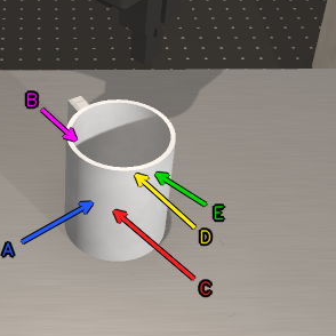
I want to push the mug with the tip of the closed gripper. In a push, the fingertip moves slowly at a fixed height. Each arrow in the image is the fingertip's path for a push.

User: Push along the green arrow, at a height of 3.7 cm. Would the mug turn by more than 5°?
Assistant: Yes

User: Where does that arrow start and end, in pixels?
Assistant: From [204, 204] to [157, 174]
